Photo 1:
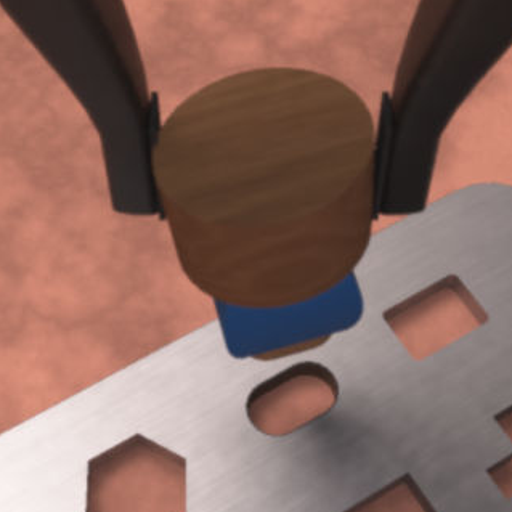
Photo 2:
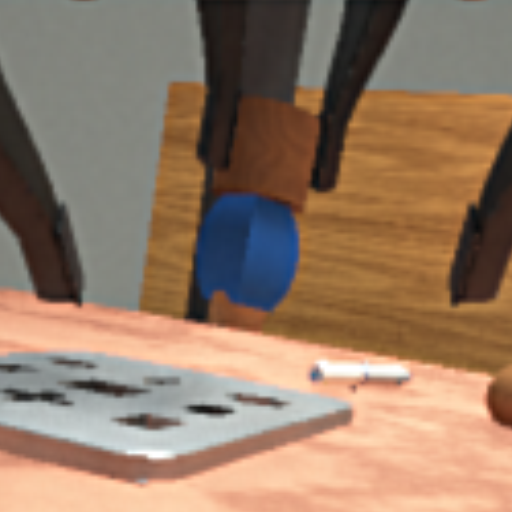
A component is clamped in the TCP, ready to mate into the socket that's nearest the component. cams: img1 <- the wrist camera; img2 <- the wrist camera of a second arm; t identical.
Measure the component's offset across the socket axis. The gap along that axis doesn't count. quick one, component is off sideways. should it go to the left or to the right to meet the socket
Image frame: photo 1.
to the right

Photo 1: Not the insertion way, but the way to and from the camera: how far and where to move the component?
3 mm closer to the camera

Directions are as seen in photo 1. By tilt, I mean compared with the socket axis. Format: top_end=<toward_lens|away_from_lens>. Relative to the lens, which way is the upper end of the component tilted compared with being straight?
top_end=toward_lens

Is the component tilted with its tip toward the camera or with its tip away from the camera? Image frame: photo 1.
It's tilted 4° with its tip away from the camera.

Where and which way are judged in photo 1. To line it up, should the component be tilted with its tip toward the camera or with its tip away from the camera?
Tilt it 4° with its tip toward the camera.

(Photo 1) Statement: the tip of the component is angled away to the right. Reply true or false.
true

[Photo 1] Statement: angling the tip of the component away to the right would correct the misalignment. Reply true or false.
false

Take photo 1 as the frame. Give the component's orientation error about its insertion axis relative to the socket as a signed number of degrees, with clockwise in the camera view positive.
17°

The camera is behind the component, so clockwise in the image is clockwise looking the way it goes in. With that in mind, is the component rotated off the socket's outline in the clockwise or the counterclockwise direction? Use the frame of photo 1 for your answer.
It's rotated off in the clockwise direction.

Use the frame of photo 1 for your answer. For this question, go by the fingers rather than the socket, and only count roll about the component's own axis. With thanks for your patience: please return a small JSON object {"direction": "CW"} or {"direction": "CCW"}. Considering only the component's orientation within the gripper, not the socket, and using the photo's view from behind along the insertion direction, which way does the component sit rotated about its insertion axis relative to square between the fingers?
{"direction": "CCW"}

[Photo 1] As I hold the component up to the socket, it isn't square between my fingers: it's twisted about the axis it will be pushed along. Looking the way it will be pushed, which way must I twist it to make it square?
Clockwise
